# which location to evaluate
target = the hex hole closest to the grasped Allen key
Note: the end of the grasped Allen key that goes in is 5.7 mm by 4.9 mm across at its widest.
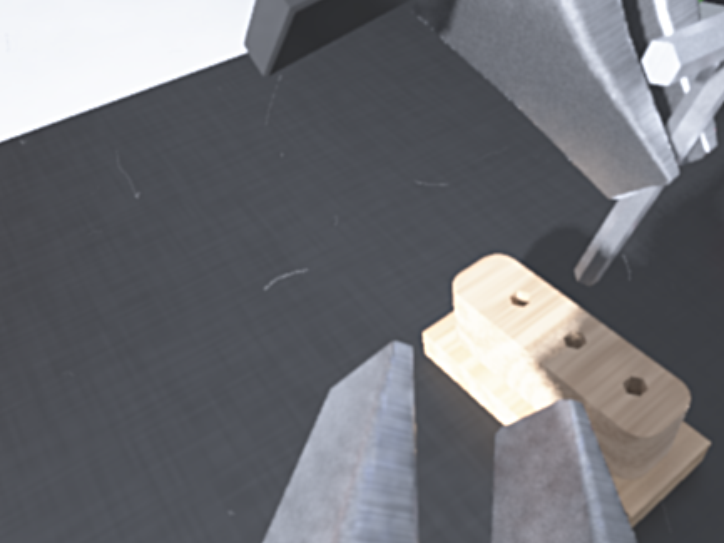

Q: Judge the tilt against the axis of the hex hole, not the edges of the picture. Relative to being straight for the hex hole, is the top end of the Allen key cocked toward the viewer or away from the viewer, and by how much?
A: Toward the viewer, 5°

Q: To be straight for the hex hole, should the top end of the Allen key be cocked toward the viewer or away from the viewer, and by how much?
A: Away from the viewer, 5°

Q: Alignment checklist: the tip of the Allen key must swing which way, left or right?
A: right
